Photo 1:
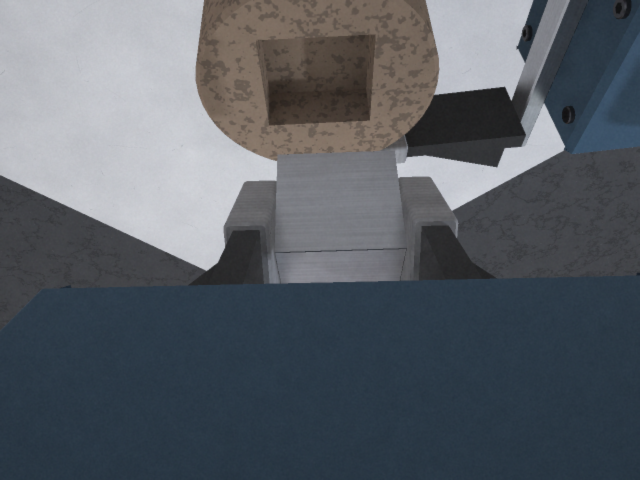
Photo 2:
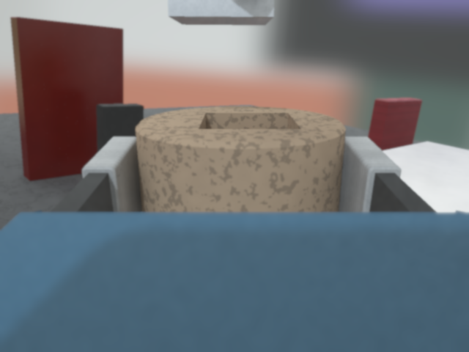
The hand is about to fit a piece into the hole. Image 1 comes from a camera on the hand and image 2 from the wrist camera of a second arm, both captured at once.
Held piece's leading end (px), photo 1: (336, 188)
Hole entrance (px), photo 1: (317, 83)
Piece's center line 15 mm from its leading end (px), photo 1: (338, 242)
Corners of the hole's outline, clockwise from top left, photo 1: (255, 40), (375, 34), (369, 120), (269, 125)
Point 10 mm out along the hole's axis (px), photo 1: (319, 112)
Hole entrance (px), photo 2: (248, 120)
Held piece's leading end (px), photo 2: (222, 21)
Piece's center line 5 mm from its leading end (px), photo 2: (222, 1)
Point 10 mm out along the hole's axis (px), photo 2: (248, 86)
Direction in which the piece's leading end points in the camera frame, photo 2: [-0.01, 0.96, 0.29]
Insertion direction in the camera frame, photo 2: [0.00, 0.95, 0.31]
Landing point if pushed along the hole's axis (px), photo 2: (223, 122)
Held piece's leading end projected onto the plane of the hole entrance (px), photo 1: (330, 105)
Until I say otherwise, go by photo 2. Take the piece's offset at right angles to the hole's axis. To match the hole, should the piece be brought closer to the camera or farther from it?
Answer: Farther
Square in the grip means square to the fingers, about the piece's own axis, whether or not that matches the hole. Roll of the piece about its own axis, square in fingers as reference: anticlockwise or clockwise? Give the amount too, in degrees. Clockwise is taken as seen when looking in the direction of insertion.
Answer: 0°
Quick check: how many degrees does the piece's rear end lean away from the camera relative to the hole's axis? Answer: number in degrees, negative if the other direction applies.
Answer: 1
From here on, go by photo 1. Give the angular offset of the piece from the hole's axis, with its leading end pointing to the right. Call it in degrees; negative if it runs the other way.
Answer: 1
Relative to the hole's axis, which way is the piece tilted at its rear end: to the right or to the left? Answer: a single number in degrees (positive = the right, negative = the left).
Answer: -1
